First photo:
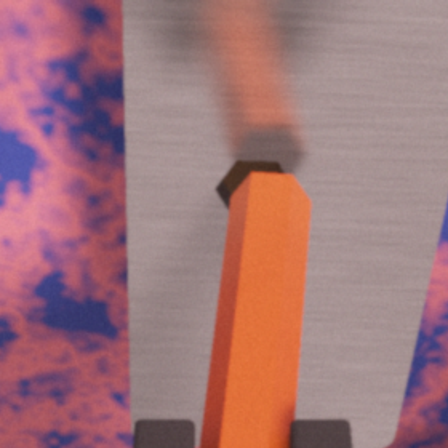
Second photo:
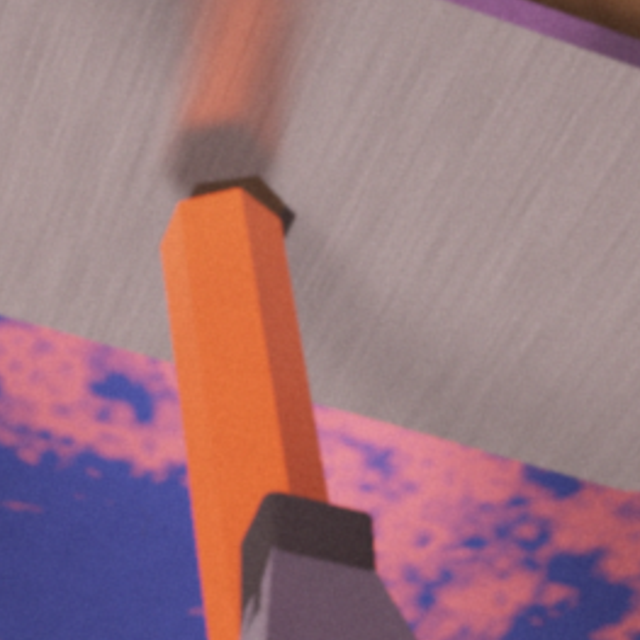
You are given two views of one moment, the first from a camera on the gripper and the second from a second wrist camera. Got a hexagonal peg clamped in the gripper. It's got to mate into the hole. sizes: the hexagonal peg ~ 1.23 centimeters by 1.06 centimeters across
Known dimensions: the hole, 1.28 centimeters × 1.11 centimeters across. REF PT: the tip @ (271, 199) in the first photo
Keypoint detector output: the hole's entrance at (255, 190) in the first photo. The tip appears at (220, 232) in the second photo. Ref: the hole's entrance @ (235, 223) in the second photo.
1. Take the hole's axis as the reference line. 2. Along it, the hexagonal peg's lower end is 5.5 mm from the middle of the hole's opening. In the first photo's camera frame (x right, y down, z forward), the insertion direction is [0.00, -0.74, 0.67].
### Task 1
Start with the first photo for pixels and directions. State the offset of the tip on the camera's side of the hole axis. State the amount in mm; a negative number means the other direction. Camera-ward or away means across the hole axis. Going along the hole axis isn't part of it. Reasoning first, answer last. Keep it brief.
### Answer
The first photo: tip at (271, 199), hole at (255, 190)
The second photo: tip at (220, 232), hole at (235, 223)
Let g be the gap along the axis, d the offset away from the first photo's camera, and s the offset to the right in the first photo
s ≈ 2.4 mm
In the first photo it looks 1.4 mm out along the axis: 0.59 g + 0.8 d - 0.01 s = 1.4
In the second photo it looks -1.6 mm across the axis (right is positive): 0.97 d + 0.26 s = -1.6
Solving: g = 5.5 mm, d = -2.3 mm
So: 2.3
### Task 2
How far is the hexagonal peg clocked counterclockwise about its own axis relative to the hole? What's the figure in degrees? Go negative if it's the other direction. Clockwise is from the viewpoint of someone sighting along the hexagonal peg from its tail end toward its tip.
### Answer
2
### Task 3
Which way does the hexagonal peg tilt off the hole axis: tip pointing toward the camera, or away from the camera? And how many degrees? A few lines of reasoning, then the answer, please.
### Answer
If it were straight, the hexagonal peg would be seen about 37° from end-on
It's seen about 45° from end-on
Its tail end leans 45 - 37 = 8° away from the camera, so its tip points toward the camera
So: toward, 8°
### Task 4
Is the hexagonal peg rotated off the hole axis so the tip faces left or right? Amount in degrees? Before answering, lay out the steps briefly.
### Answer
Tip at (271, 199)
30 mm back along its center line: (255, 354)
If it were straight, that would be at (277, 334)
The difference has a component of 23.2 px left
At about 7.29 px/mm, that's 23.2 / 7.29 = 3.2 mm
Its tail end leans asin(3.2 / 30) = 6° that way, so its tip points right
So: right, 6°
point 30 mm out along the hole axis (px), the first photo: (259, 319)
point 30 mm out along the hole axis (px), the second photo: (236, 420)
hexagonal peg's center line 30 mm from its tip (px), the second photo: (255, 467)
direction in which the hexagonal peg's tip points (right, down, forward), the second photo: [-0.11, -0.82, 0.56]
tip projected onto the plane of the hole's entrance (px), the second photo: (220, 200)
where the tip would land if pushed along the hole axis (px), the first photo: (270, 177)
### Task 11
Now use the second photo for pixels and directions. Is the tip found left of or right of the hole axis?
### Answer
left
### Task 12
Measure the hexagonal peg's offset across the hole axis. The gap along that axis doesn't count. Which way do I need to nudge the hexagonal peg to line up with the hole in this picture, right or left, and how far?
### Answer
Right, 1.6 mm
